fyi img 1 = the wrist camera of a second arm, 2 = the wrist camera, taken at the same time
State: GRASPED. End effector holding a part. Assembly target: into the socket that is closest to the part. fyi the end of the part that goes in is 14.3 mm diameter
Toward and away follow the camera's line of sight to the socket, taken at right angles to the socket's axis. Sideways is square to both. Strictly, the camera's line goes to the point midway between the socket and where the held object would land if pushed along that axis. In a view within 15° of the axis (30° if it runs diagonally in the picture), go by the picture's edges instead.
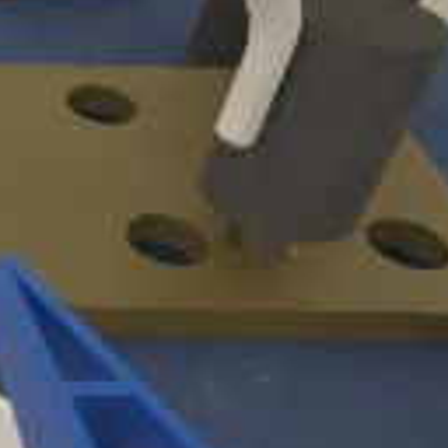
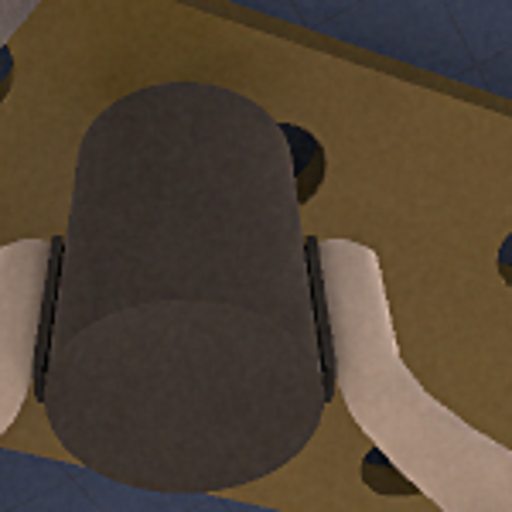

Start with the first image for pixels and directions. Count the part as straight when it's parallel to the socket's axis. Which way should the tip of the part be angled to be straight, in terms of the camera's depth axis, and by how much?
Away from the camera, 6°
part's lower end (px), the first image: [256, 242]
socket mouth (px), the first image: [167, 239]
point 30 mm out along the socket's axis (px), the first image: [217, 114]
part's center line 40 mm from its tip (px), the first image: [340, 57]
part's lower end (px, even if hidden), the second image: [184, 129]
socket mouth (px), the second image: [272, 169]
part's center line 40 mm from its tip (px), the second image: [184, 340]
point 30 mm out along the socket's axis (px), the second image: [311, 304]
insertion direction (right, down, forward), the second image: [-0.09, -0.43, 0.90]
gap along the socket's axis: 2 mm
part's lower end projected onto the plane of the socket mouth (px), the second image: [182, 121]
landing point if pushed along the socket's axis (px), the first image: [252, 250]
